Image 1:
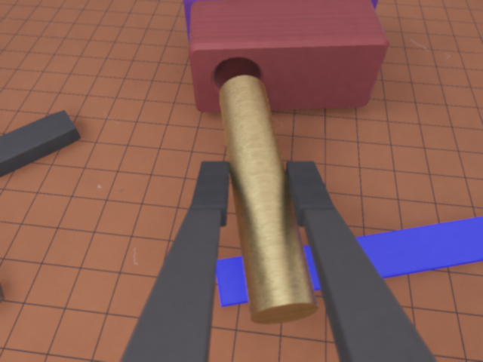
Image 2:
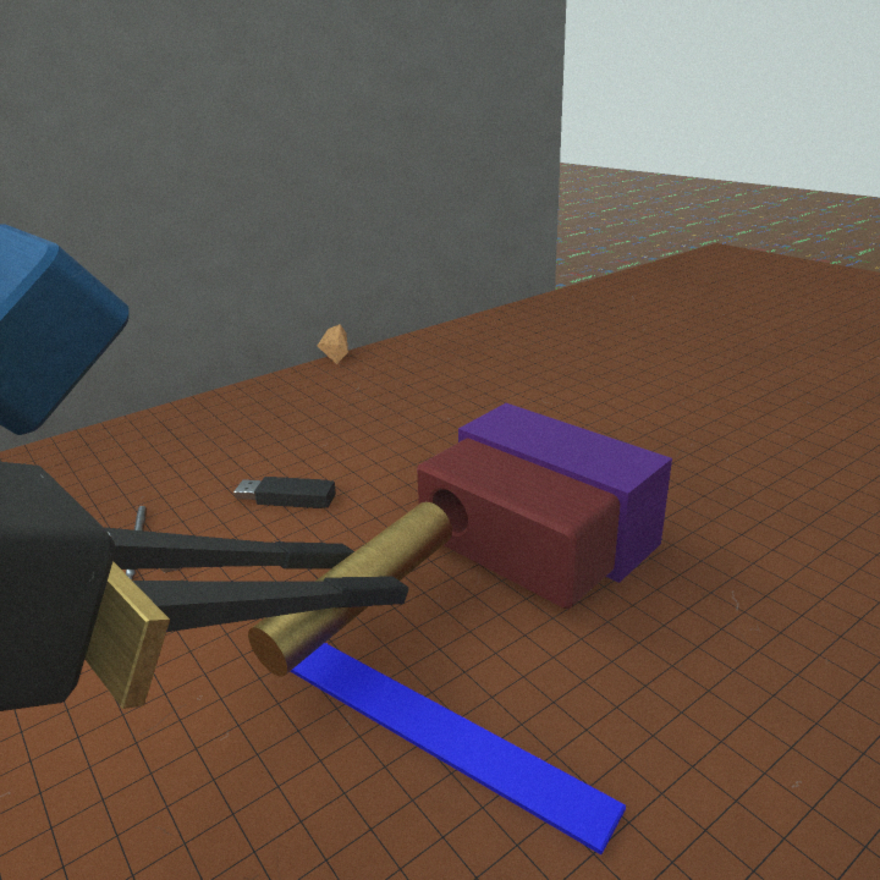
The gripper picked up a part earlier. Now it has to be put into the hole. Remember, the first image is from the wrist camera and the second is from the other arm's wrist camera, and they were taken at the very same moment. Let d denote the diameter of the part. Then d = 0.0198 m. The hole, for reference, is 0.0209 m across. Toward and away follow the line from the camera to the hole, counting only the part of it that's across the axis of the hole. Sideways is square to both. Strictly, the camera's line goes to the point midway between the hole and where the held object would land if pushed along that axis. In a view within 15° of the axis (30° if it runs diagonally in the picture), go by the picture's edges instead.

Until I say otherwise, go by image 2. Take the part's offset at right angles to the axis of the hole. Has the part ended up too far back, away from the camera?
No

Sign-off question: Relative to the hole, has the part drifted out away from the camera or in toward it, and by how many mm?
In toward the camera, 2 mm

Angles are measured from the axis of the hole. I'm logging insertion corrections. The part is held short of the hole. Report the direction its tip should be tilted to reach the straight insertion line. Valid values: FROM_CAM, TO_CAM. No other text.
TO_CAM

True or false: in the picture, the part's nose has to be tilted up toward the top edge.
False

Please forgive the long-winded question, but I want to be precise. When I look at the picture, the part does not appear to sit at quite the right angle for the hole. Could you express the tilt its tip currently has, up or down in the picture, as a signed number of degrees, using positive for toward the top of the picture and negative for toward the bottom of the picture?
+4°
